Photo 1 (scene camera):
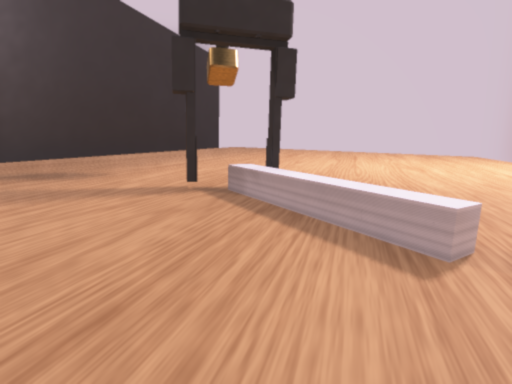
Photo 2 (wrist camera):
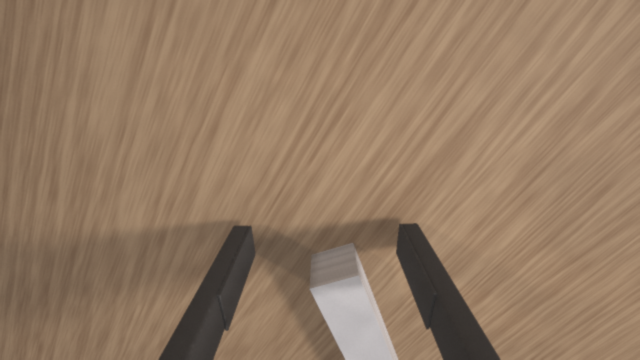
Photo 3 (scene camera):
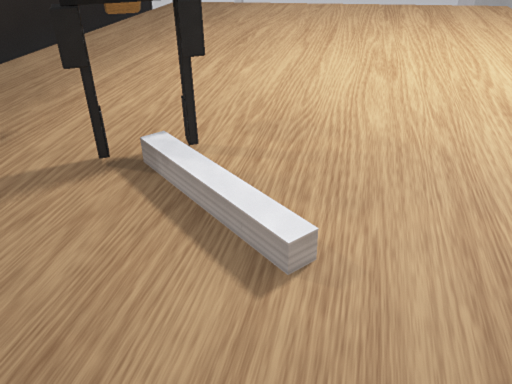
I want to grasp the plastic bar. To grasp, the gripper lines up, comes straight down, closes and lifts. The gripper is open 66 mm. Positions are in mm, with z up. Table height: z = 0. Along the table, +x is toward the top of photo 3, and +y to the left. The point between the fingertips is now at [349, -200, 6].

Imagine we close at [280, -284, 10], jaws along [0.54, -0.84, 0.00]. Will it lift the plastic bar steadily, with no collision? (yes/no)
no
